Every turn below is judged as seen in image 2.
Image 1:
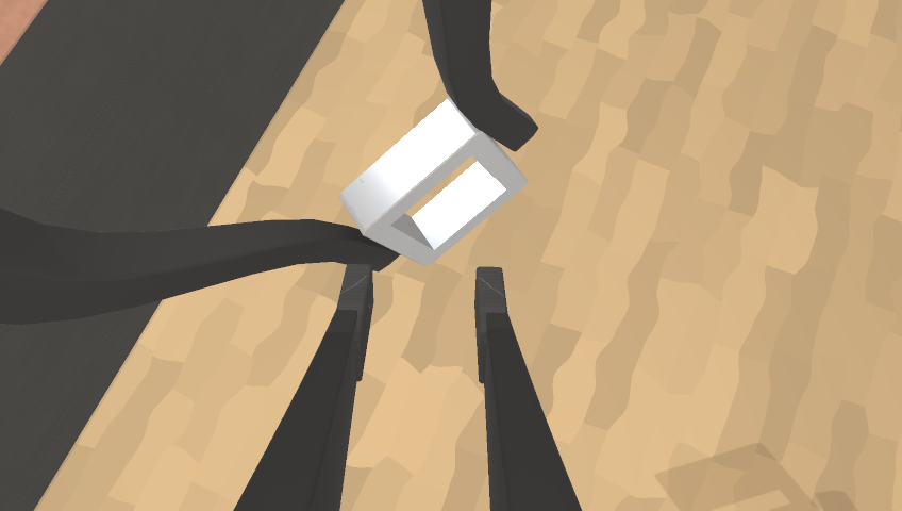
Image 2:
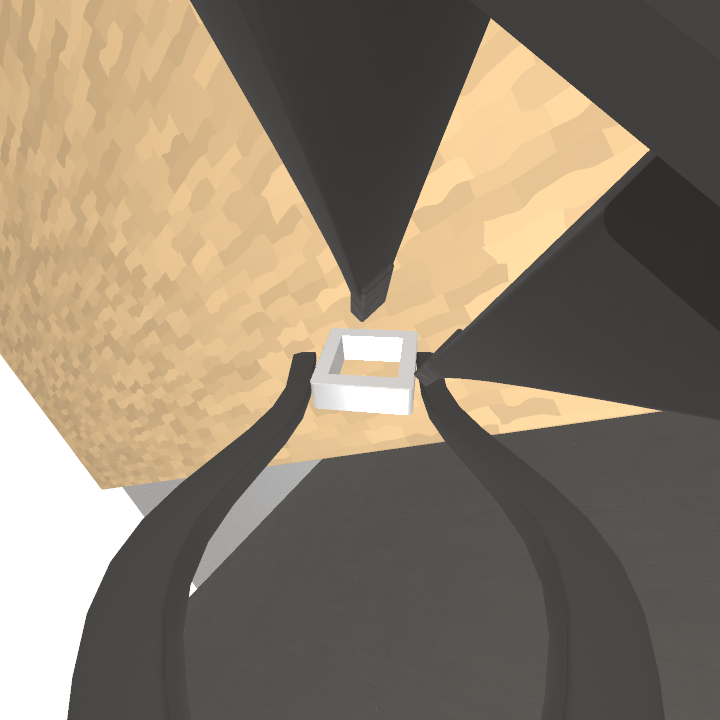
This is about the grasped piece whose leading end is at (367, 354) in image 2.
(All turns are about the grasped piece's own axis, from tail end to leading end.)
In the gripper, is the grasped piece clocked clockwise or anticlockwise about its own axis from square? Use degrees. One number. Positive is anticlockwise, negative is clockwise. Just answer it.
-9
